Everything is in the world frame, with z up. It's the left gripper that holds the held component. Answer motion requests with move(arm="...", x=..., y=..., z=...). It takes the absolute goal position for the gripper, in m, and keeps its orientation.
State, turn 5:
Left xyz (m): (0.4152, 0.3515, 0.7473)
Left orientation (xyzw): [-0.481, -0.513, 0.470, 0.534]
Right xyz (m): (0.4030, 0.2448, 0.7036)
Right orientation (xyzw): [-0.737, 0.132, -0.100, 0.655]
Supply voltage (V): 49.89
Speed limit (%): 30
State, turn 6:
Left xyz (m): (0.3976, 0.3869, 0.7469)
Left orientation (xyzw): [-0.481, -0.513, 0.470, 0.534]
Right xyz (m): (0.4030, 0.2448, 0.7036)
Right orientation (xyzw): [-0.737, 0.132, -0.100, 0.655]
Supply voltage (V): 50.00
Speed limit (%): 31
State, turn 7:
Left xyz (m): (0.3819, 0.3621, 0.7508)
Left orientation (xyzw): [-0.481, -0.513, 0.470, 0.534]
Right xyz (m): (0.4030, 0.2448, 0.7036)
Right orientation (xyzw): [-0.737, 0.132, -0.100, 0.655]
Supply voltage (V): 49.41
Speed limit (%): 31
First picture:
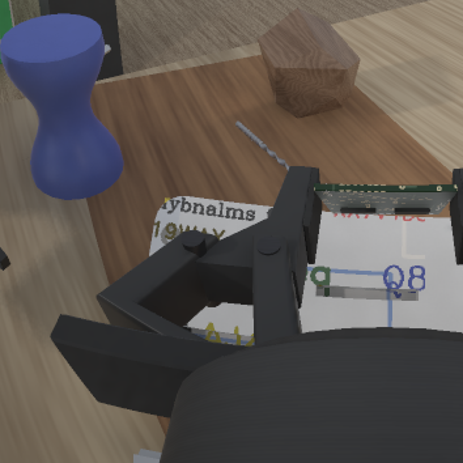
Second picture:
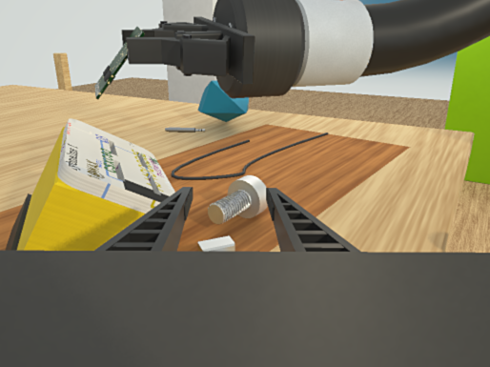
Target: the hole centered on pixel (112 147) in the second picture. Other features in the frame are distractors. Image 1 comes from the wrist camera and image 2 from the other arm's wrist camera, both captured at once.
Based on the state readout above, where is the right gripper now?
(0.4030, 0.2448, 0.7036)

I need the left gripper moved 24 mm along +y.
move(arm="left", x=0.3819, y=0.3861, z=0.7508)
